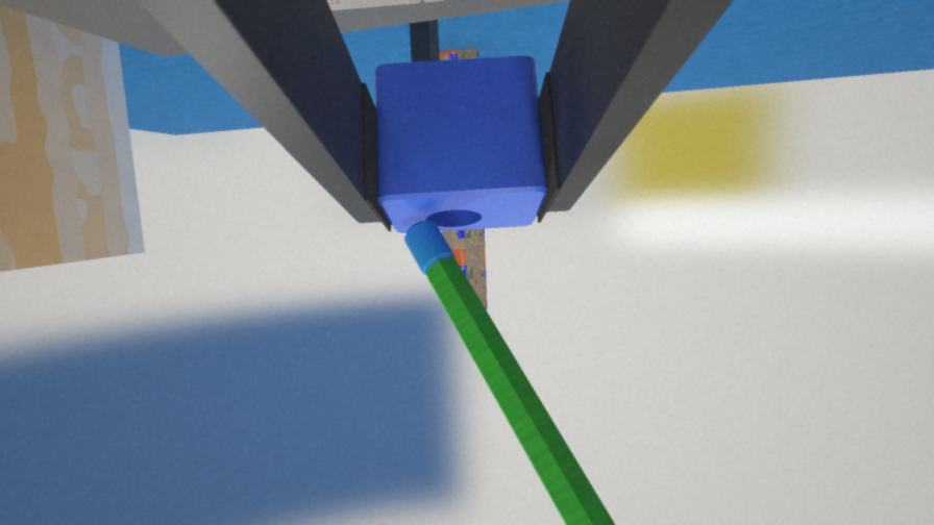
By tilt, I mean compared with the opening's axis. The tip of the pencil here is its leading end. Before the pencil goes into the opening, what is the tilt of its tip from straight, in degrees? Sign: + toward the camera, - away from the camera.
-15.7°
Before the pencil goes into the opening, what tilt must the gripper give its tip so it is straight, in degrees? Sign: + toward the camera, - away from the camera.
+15.7°
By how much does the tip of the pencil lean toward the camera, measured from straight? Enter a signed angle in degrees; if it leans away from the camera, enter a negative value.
-15.7°
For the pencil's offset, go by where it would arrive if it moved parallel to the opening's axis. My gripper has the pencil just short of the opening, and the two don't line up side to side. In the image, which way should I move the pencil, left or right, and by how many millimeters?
Right, 8.0 mm
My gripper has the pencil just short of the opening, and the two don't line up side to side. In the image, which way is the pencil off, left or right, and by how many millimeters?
Left, 8.0 mm
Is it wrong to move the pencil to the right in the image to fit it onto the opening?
No
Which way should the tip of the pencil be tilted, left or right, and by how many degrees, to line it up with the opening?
Right, 24.6 degrees
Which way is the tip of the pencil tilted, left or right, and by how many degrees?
Left, 24.6 degrees
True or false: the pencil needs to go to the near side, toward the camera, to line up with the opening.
False
